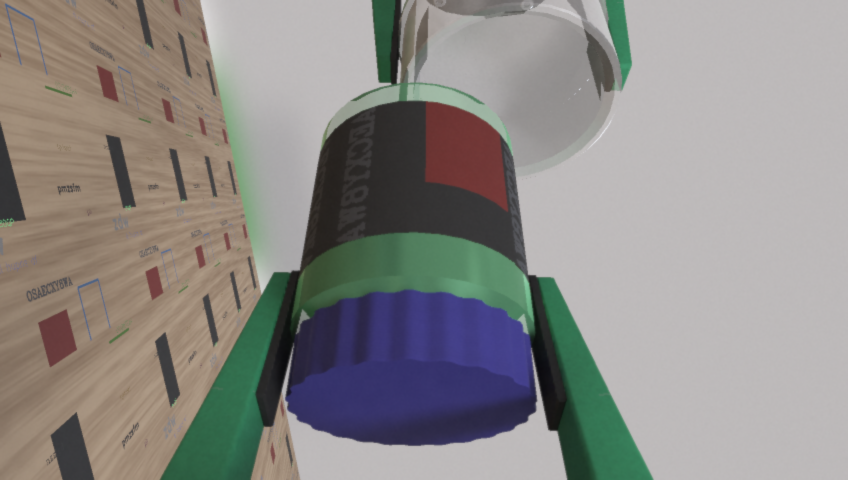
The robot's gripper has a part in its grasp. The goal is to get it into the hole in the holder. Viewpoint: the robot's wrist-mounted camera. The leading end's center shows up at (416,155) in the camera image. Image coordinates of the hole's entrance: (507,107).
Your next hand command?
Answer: Shift the part 23.8 mm right and 2.8 mm to the near side. Then guide it straight in.
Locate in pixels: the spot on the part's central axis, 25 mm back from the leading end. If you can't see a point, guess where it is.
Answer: (415,233)
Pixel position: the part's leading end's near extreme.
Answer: (407,84)
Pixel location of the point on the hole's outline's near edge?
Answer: (512,19)
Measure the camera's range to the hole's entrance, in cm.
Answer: 14.7 cm
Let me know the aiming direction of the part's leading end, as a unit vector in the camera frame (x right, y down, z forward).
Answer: [0.01, -0.81, 0.59]
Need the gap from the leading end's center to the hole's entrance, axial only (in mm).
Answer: 13.2 mm
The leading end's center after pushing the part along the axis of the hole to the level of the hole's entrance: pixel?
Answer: (418,120)
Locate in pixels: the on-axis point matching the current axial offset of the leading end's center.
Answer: (511,142)
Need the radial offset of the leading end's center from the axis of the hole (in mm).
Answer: 24.0 mm
